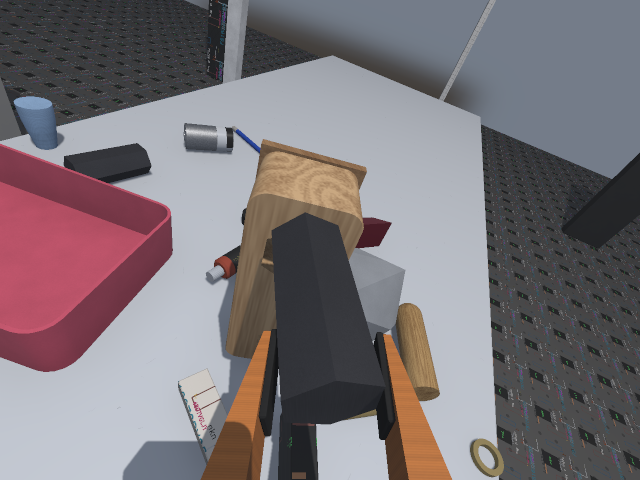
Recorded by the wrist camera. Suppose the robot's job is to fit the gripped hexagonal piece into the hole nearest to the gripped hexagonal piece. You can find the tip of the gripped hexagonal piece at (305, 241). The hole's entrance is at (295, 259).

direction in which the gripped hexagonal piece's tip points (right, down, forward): [-0.14, -0.69, 0.71]
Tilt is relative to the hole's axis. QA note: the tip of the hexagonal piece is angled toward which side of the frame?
Left
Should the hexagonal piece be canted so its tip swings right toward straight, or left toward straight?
Right
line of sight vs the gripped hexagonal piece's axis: 43 degrees
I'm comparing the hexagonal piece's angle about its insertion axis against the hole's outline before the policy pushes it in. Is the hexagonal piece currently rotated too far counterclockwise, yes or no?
Yes.
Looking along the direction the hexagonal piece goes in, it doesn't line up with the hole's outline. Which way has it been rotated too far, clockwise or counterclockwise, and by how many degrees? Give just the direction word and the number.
counterclockwise 14
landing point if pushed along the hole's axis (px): (305, 236)
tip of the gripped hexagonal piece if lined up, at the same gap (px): (295, 265)
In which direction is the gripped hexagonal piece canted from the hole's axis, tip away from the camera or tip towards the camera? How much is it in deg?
1 degree towards
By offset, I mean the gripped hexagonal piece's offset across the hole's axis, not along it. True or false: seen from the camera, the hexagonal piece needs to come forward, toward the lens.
False
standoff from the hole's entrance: 4.3 mm
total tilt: 10 degrees
